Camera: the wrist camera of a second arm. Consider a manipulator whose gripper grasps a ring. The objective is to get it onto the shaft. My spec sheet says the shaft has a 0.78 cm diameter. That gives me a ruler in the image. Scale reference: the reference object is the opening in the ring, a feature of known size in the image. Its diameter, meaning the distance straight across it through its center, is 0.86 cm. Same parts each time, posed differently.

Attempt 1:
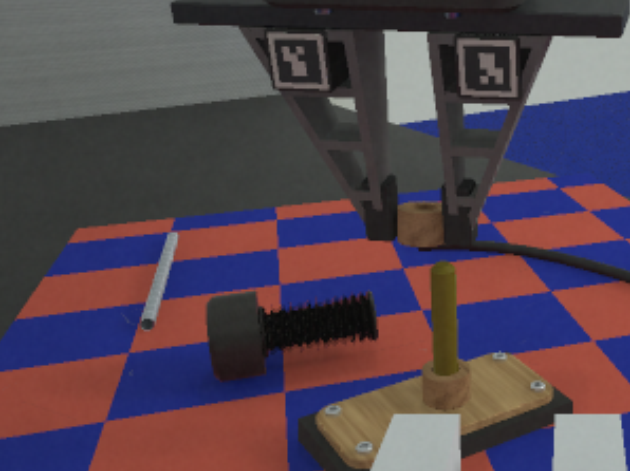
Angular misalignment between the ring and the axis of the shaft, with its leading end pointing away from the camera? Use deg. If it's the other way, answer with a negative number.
-6

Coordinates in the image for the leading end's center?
(423, 240)

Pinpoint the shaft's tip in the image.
(442, 263)

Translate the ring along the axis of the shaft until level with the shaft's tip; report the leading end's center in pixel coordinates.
(423, 262)

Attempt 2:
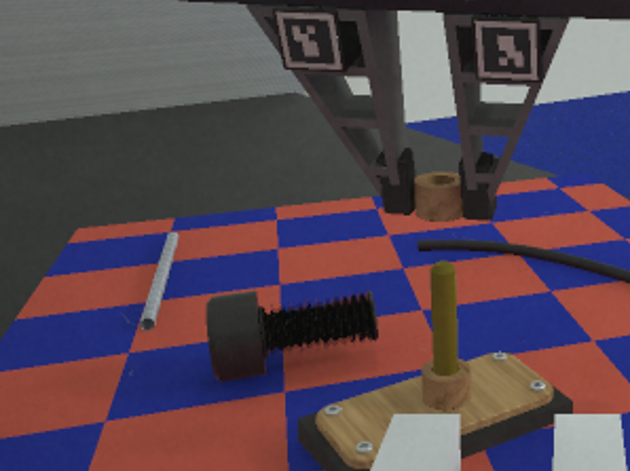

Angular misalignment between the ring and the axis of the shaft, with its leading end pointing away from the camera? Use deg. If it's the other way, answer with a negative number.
0

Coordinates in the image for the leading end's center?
(441, 213)

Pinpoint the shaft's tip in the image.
(442, 263)

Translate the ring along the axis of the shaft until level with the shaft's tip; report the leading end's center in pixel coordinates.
(442, 263)

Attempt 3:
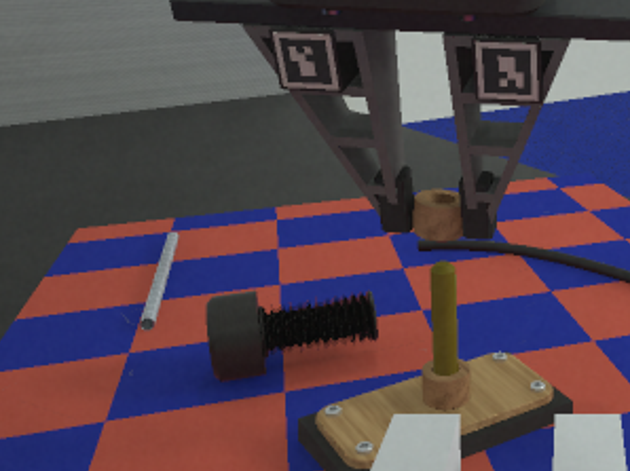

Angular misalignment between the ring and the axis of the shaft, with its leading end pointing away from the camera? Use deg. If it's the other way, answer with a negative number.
2

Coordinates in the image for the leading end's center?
(439, 231)

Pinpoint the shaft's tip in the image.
(442, 263)

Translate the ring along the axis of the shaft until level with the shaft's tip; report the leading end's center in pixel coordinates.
(440, 268)

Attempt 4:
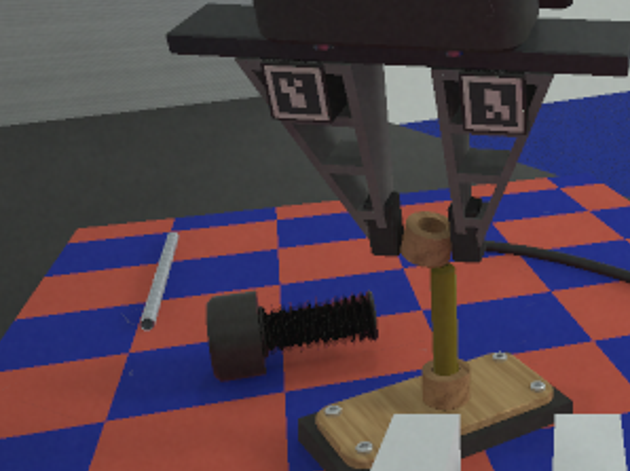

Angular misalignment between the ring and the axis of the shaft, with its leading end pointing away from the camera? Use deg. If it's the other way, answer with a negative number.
11

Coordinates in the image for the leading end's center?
(425, 253)

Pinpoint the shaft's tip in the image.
(442, 263)

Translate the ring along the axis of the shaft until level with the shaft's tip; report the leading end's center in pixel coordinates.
(425, 261)

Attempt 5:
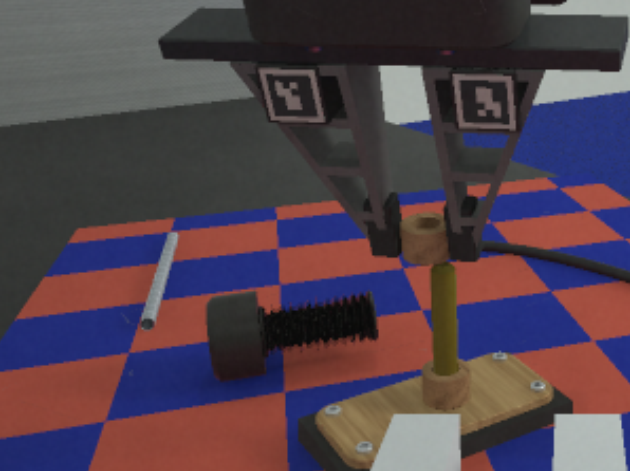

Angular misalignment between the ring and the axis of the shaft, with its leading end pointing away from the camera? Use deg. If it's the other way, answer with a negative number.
4

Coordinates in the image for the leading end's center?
(428, 254)

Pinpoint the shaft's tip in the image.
(442, 263)

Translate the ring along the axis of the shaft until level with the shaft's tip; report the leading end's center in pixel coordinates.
(428, 262)

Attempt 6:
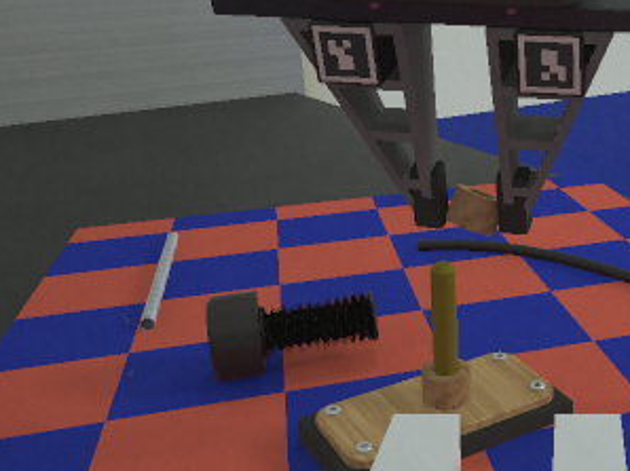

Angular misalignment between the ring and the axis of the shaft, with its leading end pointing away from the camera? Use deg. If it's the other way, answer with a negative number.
-12

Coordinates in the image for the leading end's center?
(469, 226)

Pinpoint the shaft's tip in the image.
(442, 263)

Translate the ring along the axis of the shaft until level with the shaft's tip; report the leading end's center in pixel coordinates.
(470, 269)

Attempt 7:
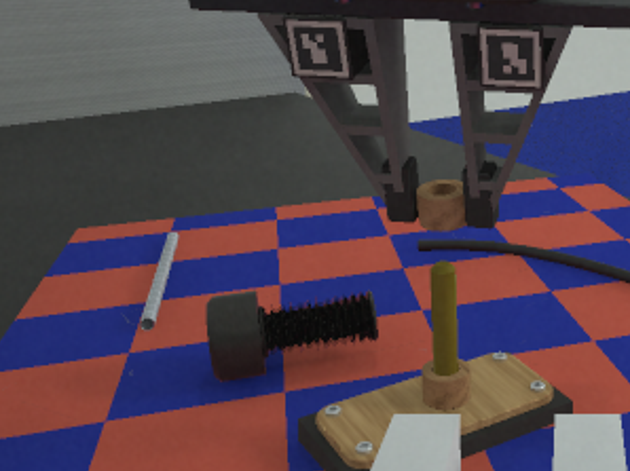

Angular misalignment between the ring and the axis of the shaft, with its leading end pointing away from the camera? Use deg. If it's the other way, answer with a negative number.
5

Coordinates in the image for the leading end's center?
(444, 220)

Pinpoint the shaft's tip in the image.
(442, 263)

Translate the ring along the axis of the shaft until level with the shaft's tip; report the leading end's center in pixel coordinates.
(445, 259)

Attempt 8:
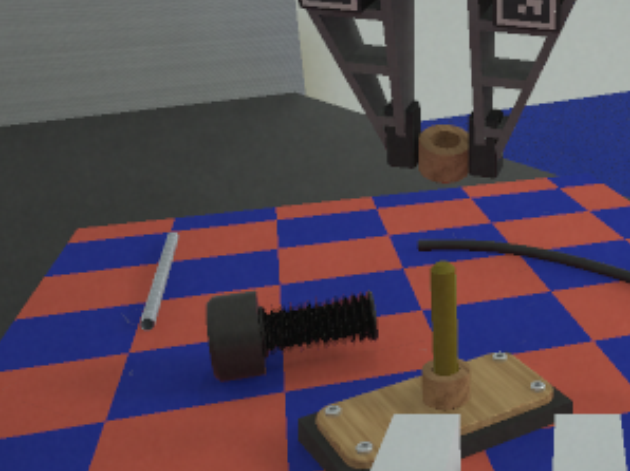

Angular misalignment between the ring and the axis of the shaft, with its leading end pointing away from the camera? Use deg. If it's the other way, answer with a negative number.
20

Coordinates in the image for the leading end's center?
(444, 168)

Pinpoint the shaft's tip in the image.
(442, 263)

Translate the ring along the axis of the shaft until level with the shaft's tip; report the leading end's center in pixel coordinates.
(446, 257)
